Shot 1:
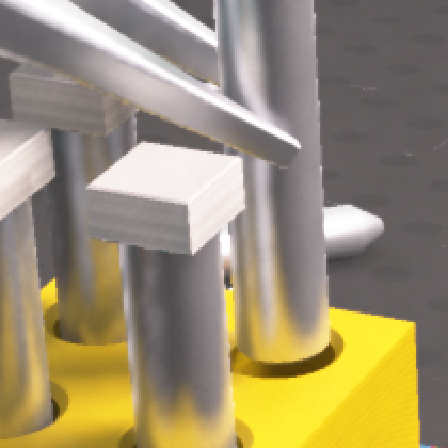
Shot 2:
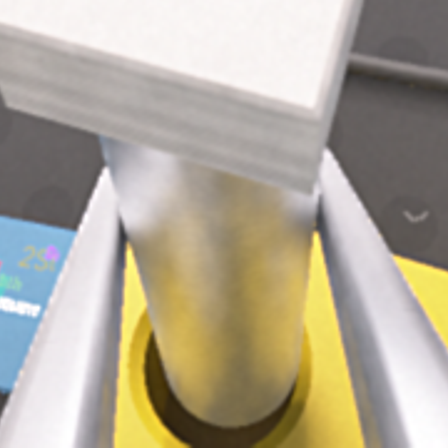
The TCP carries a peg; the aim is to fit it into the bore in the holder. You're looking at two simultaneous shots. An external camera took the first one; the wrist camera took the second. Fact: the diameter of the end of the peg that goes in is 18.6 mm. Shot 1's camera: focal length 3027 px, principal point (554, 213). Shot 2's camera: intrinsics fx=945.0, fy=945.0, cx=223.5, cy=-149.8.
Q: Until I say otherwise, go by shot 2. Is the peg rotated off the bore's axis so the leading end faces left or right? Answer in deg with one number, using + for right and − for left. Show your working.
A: Leading end at (231, 350)
50 mm back along its center line: (220, 207)
If it were straight, that would be at (221, 210)
The difference has a component of 1.0 px left
At about 10.31 px/mm, that's 1.0 / 10.31 = 0.1 mm
Its tail end leans asin(0.1 / 50) = 0° that way
Answer: 0

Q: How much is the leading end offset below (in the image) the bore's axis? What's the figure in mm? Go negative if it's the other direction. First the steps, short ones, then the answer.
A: Leading end at (231, 350), bore at (219, 360)
Gap along the axis ≈ 1.5 mm
Pushed straight in, it lands at (231, 353)
Its miss has a component of 6.6 px up in the image
Scale that way ≈ 8.04 px/mm
Offset = 6.6 / 8.04 = 0.8 mm
Answer: -0.8
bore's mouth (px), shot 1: (280, 347)
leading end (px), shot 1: (283, 345)
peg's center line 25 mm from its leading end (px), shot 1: (276, 231)
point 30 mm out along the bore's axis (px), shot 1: (272, 212)
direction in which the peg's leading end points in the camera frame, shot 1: [0.01, 0.90, 0.44]
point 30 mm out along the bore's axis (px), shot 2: (212, 290)
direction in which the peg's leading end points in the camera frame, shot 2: [0.03, 0.67, 0.74]
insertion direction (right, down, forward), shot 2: [0.03, 0.67, 0.75]
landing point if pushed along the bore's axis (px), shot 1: (283, 352)

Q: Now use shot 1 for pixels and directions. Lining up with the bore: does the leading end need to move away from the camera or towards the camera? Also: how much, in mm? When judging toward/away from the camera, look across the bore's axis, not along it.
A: away, 1.8 mm

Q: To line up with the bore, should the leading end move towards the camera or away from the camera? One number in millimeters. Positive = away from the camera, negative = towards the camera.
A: +1.8
